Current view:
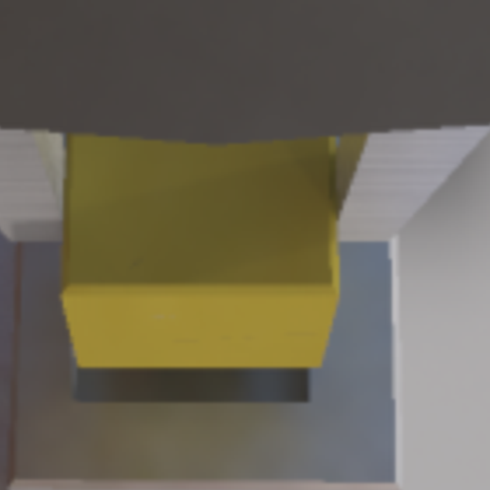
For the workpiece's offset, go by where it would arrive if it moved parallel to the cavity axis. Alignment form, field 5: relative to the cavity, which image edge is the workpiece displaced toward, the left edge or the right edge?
Right edge
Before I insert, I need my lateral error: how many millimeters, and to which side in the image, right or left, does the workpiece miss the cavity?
1 mm, right
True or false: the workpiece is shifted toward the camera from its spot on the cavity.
False
